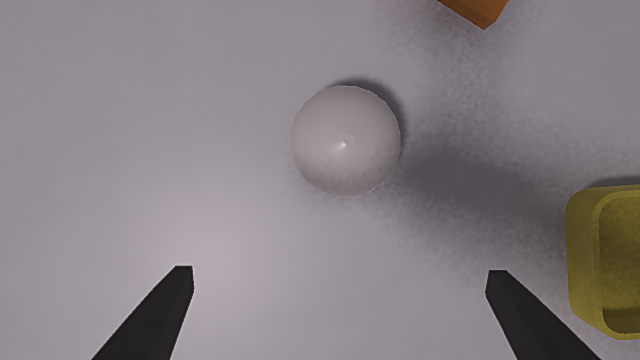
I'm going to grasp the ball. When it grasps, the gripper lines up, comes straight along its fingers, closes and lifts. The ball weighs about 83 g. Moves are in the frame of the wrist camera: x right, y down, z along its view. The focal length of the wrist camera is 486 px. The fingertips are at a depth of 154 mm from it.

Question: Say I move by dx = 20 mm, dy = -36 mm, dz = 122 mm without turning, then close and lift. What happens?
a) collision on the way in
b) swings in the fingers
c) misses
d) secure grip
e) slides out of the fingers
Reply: e

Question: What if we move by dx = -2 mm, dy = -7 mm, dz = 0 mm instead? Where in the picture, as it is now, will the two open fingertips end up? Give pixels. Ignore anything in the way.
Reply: (186, 253) and (480, 258)

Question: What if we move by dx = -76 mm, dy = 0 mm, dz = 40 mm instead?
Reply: (28, 256) and (262, 260)

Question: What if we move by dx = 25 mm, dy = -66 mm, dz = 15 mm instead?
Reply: (276, 78) and (543, 84)

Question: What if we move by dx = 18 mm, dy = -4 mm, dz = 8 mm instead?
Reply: (255, 259) and (533, 263)
